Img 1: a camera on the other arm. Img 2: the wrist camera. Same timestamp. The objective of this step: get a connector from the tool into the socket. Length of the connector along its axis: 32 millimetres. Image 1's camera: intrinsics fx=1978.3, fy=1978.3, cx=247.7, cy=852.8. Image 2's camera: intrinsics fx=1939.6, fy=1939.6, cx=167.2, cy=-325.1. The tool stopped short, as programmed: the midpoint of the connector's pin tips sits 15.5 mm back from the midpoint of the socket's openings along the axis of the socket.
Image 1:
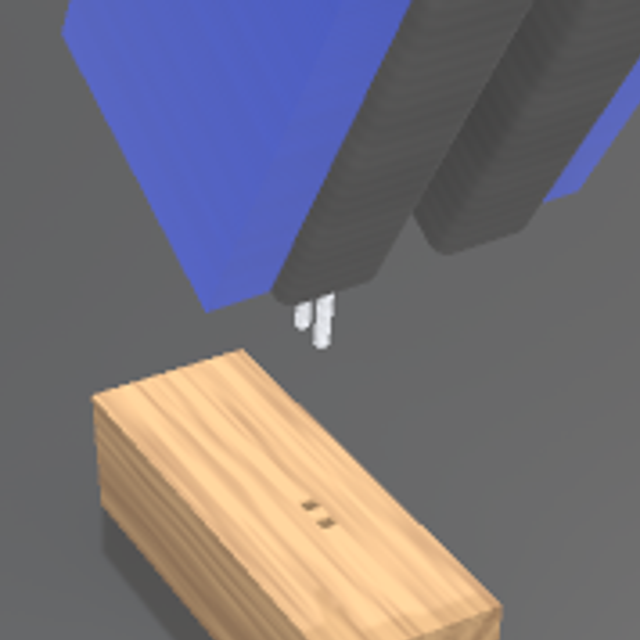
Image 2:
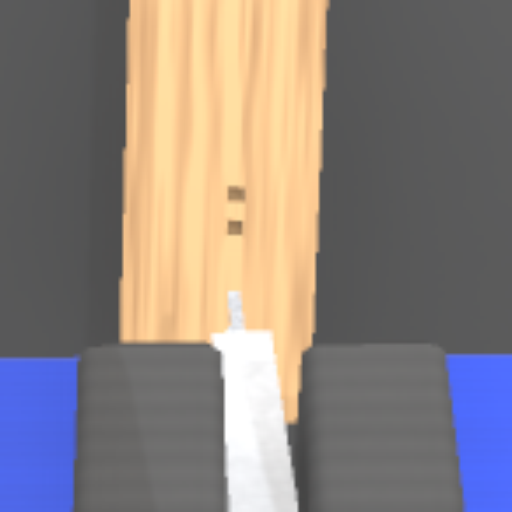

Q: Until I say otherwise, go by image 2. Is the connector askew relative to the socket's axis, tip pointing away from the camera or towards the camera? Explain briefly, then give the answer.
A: If it were straight, the connector would be seen about 27° from end-on
It's seen about 32° from end-on
Its rear end leans 32 - 27 = 5° away from the camera, so its tip points towards the camera
Answer: towards
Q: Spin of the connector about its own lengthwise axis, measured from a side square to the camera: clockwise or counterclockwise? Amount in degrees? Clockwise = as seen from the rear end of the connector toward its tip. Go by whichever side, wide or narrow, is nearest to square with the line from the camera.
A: clockwise, 6 deg
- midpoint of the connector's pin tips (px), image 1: [311, 334]
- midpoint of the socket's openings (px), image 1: [318, 513]
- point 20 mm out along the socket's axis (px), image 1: [319, 274]
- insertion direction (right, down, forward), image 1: [0.02, 0.70, 0.72]
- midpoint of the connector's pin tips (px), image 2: [233, 313]
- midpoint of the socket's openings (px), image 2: [235, 212]
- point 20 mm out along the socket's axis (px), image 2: [245, 349]
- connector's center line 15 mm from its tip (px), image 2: [251, 460]
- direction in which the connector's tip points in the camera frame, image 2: [-0.04, -0.23, 0.97]
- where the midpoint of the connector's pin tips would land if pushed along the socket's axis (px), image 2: [227, 211]
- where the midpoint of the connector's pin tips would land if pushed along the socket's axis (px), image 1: [310, 515]
